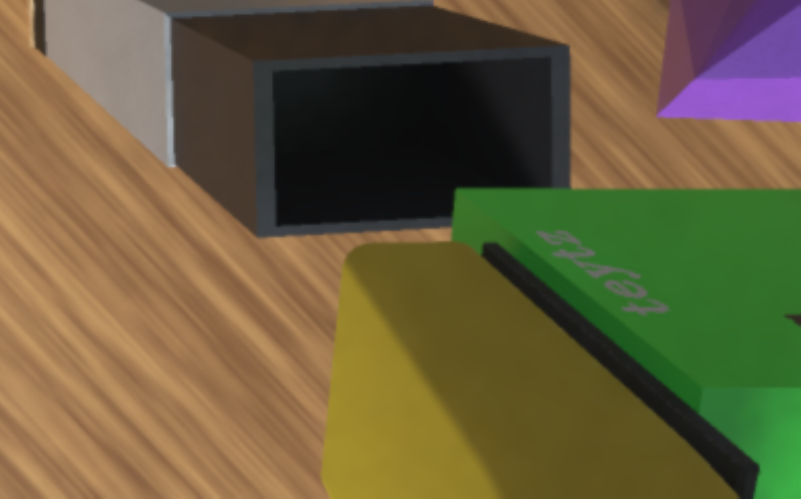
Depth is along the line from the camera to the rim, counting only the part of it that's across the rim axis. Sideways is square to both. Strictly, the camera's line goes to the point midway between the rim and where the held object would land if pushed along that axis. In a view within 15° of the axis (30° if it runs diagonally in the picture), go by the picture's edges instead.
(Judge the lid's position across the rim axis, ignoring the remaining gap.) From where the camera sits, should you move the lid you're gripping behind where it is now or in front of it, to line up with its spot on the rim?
In front
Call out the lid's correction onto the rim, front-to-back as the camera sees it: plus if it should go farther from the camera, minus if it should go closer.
-5.5 mm
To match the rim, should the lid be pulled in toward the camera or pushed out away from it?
Pulled in
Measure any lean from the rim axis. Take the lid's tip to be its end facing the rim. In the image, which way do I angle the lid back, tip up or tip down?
Tip down
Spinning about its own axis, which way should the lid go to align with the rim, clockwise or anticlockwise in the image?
It should go anticlockwise.
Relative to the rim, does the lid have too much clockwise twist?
Yes.
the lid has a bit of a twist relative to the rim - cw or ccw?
cw
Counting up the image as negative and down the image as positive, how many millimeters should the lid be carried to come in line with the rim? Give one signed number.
-2.8 mm
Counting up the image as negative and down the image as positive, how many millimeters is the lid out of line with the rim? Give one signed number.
+2.8 mm
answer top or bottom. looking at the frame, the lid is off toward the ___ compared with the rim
bottom
